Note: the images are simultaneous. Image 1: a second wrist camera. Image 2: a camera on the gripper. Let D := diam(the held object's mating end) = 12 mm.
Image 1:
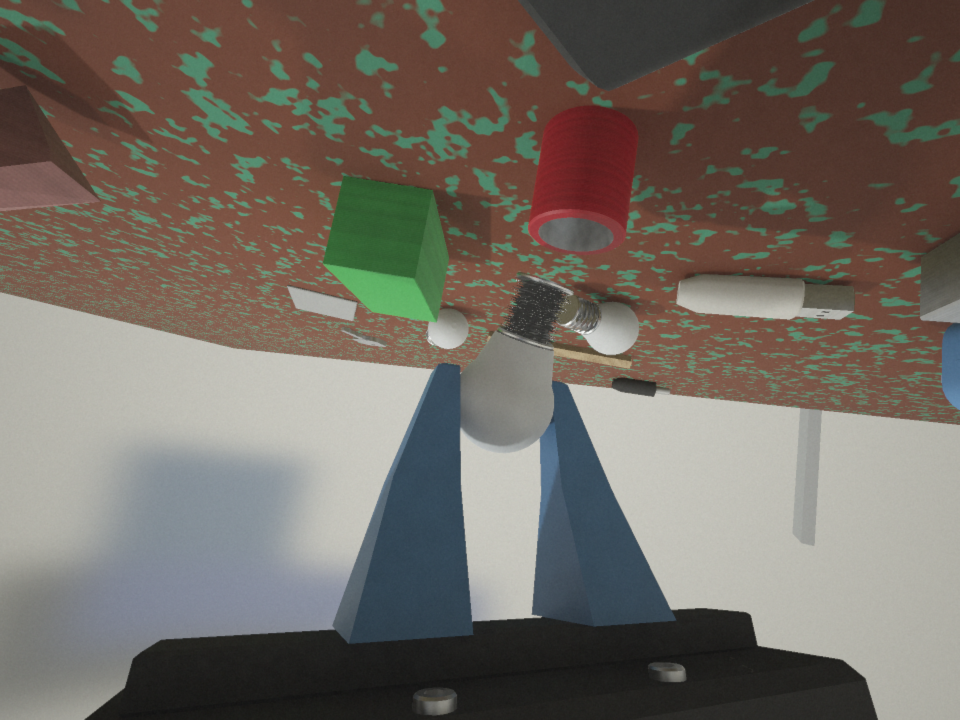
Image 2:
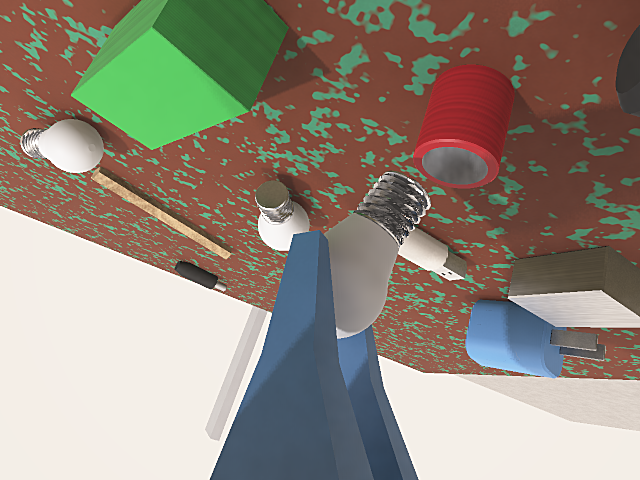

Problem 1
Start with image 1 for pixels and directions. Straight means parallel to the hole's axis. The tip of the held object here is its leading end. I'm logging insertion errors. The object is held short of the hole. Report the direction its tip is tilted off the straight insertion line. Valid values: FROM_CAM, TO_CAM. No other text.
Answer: TO_CAM

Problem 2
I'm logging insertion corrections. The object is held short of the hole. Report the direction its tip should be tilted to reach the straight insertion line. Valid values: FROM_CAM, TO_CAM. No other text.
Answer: FROM_CAM

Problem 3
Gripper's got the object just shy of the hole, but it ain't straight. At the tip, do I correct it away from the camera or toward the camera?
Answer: Away

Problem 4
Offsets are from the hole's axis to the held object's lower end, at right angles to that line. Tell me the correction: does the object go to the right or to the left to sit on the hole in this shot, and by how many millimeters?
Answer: To the right, 4.1 millimeters

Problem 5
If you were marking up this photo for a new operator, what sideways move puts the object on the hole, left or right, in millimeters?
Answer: Right, 4.1 mm

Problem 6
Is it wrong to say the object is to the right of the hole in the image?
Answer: Yes

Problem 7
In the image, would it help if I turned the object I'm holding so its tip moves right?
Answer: No

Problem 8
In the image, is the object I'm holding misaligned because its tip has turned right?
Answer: Yes

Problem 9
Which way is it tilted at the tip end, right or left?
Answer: right

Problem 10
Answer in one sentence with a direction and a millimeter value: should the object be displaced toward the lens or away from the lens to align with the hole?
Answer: It should be displaced 6.9 mm toward the lens.

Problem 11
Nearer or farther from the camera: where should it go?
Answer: nearer

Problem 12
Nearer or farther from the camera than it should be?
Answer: farther
